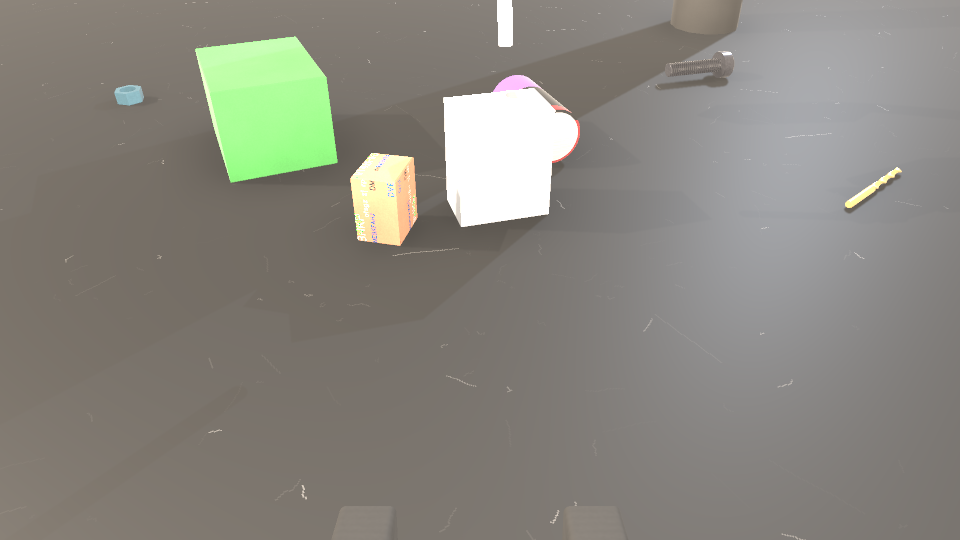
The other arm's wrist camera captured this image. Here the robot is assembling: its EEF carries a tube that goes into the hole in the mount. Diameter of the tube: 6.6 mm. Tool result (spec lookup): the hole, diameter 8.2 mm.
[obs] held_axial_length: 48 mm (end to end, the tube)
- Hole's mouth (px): [513, 94]
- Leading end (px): [505, 44]
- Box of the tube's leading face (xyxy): [498, 42, 513, 47]
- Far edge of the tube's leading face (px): [505, 42]
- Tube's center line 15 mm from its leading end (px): [504, 10]
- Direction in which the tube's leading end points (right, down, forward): [0.05, 0.82, 0.57]
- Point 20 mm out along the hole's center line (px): [515, 52]
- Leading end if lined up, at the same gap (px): [515, 45]
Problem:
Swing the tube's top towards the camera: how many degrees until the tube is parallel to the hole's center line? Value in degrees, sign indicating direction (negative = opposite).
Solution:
0
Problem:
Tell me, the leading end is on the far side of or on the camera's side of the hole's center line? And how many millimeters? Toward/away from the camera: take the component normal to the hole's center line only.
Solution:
0 mm
